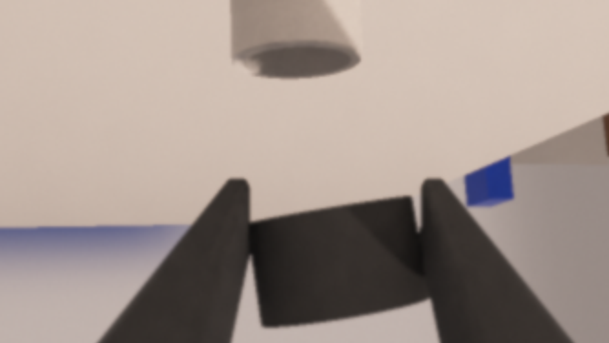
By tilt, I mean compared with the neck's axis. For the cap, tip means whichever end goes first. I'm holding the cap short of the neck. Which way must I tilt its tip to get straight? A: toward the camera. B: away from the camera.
B

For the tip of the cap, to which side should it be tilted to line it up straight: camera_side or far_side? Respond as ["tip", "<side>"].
["tip", "far_side"]

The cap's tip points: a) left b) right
a

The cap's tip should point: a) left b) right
b

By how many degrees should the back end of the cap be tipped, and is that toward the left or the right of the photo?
7°, toward the left.

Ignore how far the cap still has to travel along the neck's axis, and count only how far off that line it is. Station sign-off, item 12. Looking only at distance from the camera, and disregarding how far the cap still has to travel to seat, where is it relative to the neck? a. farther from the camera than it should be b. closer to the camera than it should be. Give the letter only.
a

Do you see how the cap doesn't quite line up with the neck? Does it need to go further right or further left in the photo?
It needs to go further left.
